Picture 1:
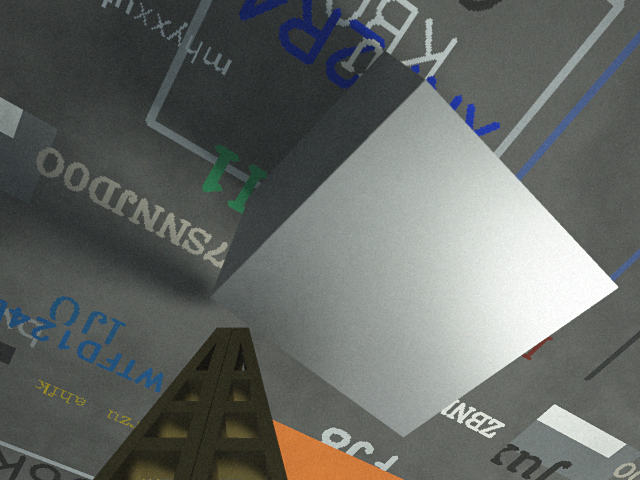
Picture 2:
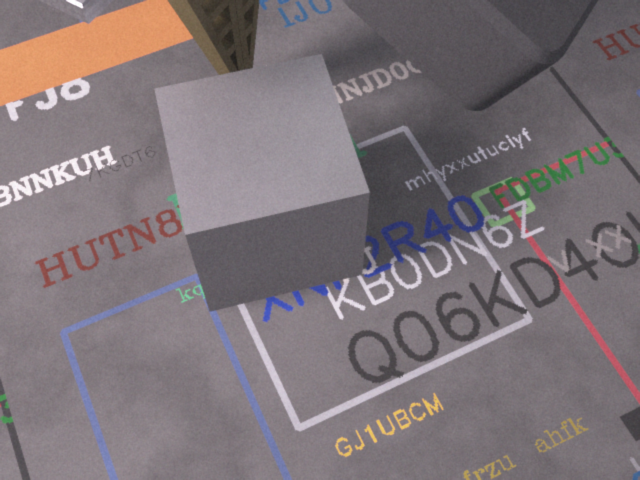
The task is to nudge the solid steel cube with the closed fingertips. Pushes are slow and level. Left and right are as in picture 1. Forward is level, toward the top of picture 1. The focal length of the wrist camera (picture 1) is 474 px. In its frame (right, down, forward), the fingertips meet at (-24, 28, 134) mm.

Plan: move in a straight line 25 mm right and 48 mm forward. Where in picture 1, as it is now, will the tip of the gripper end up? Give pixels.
(324, 175)

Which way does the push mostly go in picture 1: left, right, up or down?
up

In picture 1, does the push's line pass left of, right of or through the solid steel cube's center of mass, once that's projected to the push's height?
Left of it

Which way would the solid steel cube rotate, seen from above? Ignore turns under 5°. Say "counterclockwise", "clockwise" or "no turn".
clockwise

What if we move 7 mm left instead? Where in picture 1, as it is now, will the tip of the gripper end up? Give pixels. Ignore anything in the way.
(207, 337)

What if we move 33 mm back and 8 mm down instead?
(246, 403)

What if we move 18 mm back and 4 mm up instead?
(236, 393)

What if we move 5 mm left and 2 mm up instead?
(214, 342)
